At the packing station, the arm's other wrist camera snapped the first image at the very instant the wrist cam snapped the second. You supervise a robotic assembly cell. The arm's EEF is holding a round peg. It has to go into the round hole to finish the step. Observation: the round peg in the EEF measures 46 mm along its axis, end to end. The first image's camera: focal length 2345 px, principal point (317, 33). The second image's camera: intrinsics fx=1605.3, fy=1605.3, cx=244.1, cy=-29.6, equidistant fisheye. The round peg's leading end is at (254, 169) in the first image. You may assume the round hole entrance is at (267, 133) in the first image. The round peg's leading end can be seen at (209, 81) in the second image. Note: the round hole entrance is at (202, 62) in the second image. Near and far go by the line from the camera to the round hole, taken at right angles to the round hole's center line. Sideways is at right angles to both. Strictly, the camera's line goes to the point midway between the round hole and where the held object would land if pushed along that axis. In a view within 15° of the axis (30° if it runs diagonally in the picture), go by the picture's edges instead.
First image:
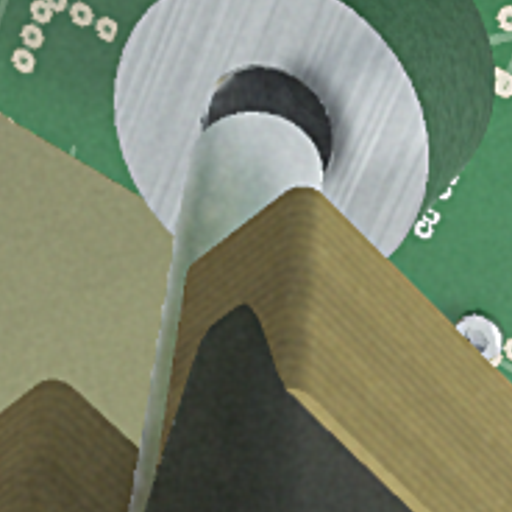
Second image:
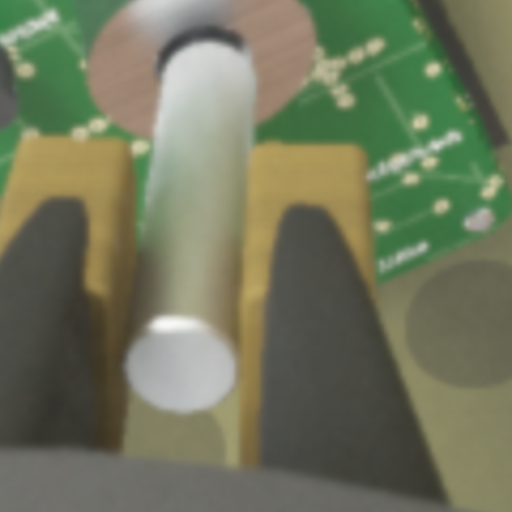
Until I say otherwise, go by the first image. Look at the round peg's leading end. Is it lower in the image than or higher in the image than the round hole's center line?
lower

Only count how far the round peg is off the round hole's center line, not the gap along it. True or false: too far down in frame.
True

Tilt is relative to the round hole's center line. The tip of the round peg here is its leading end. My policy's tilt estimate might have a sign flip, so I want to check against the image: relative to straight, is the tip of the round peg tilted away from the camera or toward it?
The tip is tilted away from the camera.

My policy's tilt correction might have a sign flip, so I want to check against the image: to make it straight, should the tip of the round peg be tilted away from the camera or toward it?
The tip should be tilted toward the camera.
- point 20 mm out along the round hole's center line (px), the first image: (139, 254)
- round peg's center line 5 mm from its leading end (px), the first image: (250, 205)
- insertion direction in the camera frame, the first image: [0.39, -0.34, 0.86]
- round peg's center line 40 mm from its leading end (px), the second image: (185, 323)
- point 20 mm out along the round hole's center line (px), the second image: (241, 208)
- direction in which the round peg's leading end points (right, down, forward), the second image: [0.03, -0.42, 0.91]
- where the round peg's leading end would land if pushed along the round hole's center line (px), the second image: (202, 54)
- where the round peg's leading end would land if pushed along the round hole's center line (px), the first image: (278, 147)

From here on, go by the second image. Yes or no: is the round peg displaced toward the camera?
Yes

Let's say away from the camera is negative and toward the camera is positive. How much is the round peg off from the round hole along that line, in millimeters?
+1.2 mm

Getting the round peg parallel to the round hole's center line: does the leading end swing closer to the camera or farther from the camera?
closer
